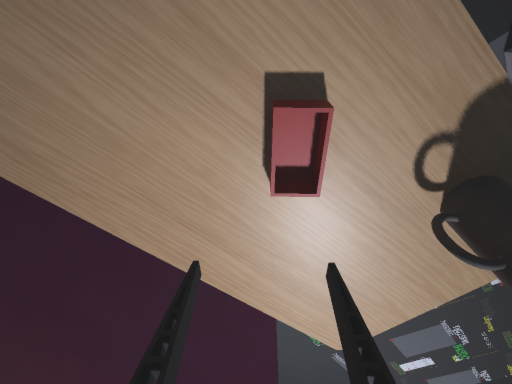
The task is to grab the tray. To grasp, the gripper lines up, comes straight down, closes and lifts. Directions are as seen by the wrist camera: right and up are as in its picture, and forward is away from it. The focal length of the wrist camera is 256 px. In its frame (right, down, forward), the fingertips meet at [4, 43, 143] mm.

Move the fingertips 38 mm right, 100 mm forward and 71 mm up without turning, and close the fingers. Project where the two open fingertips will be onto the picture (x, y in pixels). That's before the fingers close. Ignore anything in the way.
[262, 162] and [337, 162]

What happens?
The fingers miss it, and close on air.

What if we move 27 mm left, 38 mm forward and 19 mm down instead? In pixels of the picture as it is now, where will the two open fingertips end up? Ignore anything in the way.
[173, 279] and [273, 281]

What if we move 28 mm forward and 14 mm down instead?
[209, 275] and [315, 276]

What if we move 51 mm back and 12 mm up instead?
[169, 276] and [367, 279]

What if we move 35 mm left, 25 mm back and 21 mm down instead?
[113, 328] and [265, 331]
